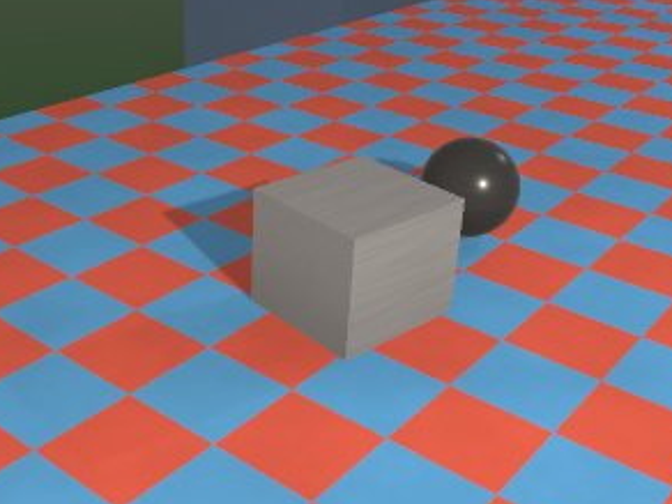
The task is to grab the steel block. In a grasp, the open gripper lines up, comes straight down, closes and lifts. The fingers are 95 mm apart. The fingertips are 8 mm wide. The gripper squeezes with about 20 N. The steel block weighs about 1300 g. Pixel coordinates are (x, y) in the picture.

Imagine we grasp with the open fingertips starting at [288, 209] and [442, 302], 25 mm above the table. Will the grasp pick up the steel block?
Yes
